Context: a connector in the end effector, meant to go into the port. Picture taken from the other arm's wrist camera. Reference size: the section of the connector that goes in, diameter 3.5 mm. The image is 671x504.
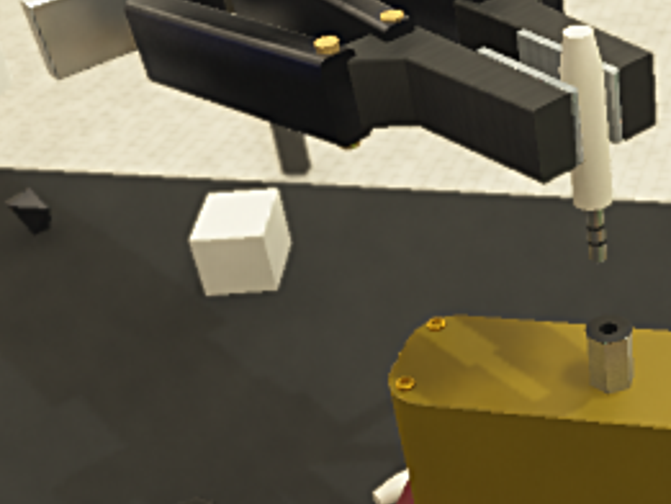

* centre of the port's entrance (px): (608, 328)
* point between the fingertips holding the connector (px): (598, 118)
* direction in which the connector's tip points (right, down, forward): [0.09, 0.76, 0.64]
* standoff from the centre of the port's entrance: 18 mm
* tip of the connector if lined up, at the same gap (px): (604, 257)
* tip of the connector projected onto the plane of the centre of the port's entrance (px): (603, 330)
